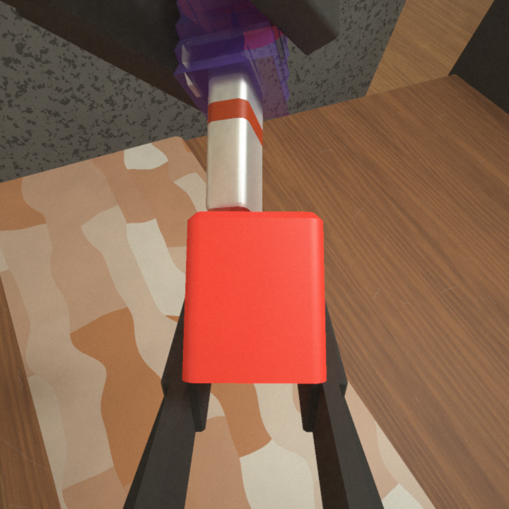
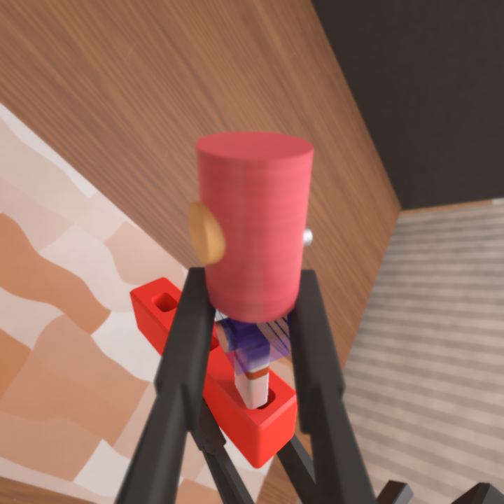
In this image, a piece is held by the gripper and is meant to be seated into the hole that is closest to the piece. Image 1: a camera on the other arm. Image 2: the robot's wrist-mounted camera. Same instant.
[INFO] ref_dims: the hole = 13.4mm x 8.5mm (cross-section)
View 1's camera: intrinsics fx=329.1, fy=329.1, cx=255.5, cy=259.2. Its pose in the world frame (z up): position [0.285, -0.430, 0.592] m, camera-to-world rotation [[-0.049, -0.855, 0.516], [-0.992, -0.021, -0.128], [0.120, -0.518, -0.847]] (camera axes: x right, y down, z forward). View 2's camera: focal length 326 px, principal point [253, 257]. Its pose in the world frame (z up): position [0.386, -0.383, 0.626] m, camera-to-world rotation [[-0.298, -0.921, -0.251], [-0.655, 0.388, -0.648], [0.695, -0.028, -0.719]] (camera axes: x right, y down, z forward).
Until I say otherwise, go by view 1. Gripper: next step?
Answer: Turn the piece 15.1° counterclockwise, as seen from its back end. Shift the piece 2.5 mm right. Then push it straight in.
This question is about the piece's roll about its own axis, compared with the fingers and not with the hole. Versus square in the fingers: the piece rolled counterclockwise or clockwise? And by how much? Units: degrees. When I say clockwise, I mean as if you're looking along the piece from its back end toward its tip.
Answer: 27.2° counterclockwise
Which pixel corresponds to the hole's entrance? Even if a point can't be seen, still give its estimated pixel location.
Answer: [250, 227]
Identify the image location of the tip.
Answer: [235, 216]
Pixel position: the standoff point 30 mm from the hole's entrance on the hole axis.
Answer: [251, 64]
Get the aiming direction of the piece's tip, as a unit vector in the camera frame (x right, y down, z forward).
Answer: [0.00, 0.99, -0.13]
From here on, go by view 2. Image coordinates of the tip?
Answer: [250, 392]
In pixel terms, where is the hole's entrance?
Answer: [255, 390]
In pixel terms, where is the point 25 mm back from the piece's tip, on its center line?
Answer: [251, 335]
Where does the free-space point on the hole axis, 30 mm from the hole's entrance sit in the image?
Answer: [257, 322]
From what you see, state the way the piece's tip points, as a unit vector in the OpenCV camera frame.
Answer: [-0.01, 0.85, 0.52]
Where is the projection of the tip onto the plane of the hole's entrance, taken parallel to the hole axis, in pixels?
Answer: [250, 395]
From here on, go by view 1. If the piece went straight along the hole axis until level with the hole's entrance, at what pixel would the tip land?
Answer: [235, 226]
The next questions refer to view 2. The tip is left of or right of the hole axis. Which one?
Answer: left
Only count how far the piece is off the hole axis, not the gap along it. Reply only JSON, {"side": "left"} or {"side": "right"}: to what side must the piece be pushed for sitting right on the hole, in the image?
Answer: {"side": "right"}
